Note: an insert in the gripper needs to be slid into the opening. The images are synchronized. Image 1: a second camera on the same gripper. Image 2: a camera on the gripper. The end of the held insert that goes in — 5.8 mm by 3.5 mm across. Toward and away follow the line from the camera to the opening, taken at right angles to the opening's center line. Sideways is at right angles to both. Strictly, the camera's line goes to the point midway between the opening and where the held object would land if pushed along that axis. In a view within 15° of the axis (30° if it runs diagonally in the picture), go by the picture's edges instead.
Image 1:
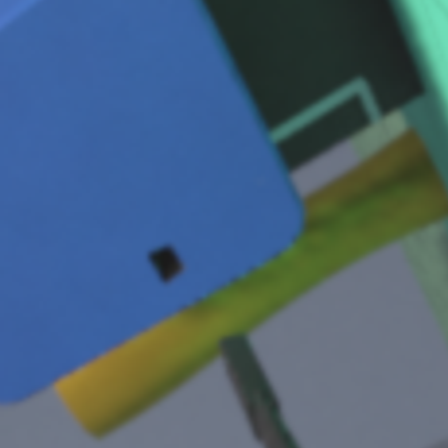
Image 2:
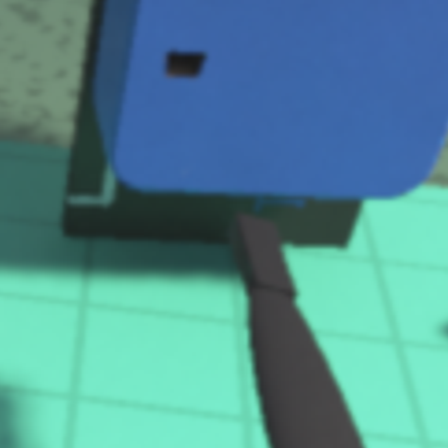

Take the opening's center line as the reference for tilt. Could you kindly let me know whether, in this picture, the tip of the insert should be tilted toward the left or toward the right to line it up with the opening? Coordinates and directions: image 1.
The tip should be tilted toward the right.
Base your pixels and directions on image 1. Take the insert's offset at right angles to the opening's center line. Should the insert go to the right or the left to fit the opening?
It should go to the left.
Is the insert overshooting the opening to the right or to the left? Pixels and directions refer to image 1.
right
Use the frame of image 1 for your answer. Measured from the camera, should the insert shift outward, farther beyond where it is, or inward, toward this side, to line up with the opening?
Outward
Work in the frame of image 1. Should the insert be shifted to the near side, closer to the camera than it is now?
No
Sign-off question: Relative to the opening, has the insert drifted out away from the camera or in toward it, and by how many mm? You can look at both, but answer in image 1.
In toward the camera, 5 mm
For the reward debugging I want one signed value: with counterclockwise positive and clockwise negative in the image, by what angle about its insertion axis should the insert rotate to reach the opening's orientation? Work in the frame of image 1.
14°
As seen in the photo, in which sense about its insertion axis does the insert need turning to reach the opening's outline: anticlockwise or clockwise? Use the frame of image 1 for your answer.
anticlockwise
